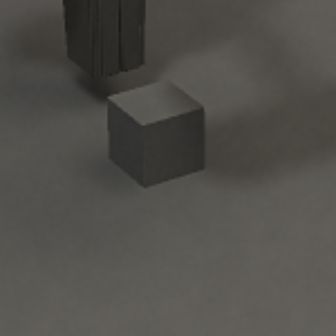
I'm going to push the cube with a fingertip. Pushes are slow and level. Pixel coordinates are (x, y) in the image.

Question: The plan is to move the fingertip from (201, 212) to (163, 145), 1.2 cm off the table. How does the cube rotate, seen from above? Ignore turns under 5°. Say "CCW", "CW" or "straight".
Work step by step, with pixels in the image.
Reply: In the image, it goes mostly up.
The center of mass is at (156, 133).
The push's line passes through the center of mass.
Pushing up, through the center of mass, slides it with almost no turn.
Answer: straight
